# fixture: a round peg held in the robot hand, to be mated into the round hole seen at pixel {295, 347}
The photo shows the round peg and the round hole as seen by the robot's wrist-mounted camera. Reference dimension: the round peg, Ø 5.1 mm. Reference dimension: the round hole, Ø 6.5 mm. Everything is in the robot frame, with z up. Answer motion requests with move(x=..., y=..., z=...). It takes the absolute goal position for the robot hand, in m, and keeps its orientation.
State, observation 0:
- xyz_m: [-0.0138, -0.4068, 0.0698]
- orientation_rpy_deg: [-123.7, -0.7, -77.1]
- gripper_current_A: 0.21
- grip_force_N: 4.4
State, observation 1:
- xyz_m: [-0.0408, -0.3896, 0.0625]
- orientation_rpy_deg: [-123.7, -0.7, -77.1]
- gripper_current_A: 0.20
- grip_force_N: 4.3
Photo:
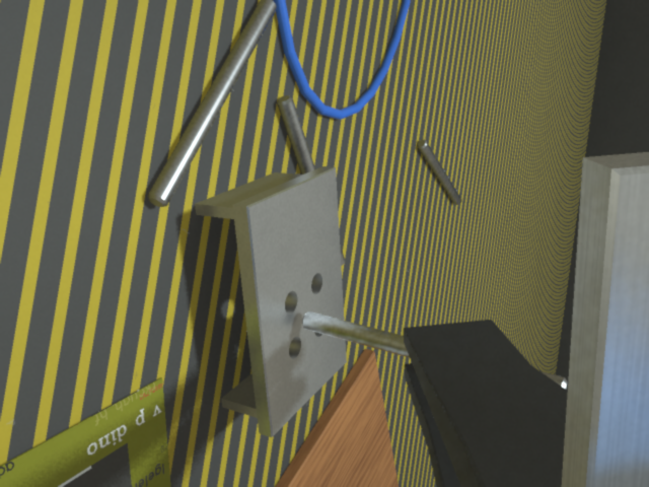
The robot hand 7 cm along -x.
move(x=-0.1108, y=-0.3896, z=0.0625)
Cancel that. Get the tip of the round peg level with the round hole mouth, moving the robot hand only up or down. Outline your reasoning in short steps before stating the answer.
Now at [-0.0408, -0.3896, 0.0625]
Move by [0.0000, 0.0000, -0.0023]
x: -0.0408 + 0.0000 = -0.0408
y: -0.3896 + 0.0000 = -0.3896
z: 0.0625 - 0.0023 = 0.0602
Answer: move(x=-0.0408, y=-0.3896, z=0.0602)
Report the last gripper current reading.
0.20 A
